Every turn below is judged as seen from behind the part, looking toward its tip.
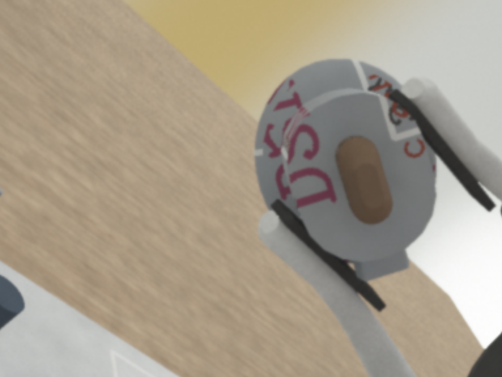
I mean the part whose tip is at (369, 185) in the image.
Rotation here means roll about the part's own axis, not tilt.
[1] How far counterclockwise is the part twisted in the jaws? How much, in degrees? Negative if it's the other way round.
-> 26
